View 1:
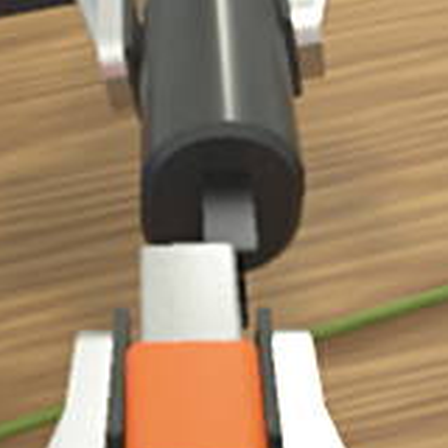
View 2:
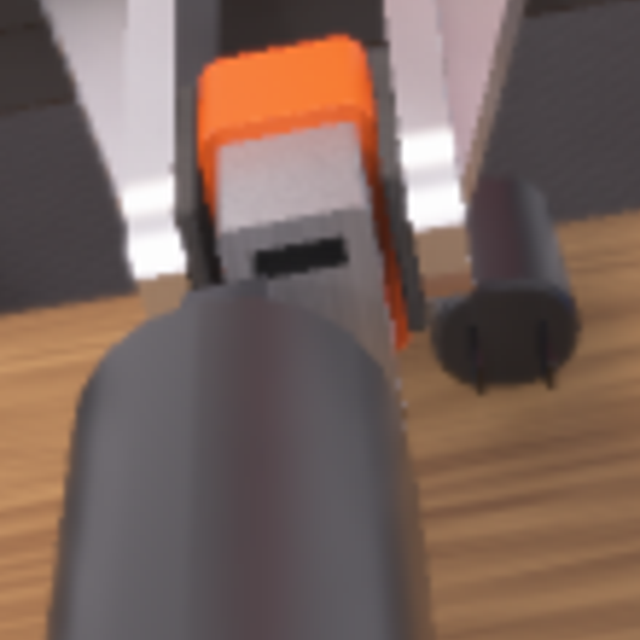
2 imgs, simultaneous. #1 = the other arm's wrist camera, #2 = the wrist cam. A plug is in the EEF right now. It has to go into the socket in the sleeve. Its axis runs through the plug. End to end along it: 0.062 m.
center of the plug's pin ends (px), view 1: (227, 291)
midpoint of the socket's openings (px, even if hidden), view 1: (187, 302)
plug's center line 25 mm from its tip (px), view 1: (219, 168)
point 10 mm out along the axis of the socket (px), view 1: (184, 248)
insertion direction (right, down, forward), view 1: [0.03, 0.69, -0.72]
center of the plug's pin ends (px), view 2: (247, 367)
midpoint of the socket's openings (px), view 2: (313, 336)
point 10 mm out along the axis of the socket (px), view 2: (318, 397)
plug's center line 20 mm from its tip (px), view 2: (247, 502)
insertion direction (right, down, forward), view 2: [0.01, -0.55, 0.84]
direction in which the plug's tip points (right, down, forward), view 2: [0.01, -0.55, 0.83]
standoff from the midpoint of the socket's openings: 2 mm
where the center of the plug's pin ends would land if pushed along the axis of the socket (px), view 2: (246, 353)
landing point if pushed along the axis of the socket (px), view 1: (228, 303)
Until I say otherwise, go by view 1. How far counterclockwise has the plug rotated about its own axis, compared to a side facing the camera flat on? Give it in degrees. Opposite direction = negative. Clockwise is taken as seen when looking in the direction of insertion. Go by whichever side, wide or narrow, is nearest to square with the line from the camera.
6
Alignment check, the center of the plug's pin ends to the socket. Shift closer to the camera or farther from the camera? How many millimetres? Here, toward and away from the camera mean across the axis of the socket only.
1 mm closer
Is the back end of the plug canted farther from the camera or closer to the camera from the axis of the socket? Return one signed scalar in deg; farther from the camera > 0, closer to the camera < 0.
0
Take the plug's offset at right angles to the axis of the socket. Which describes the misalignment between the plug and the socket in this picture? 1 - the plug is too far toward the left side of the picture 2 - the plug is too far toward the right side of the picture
2
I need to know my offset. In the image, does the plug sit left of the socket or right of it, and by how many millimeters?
Right of it, 5 mm
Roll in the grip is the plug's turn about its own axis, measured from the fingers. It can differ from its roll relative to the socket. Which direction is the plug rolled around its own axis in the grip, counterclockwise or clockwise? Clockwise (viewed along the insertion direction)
counterclockwise
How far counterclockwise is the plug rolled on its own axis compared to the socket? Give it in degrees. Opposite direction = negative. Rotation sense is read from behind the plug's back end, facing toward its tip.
3
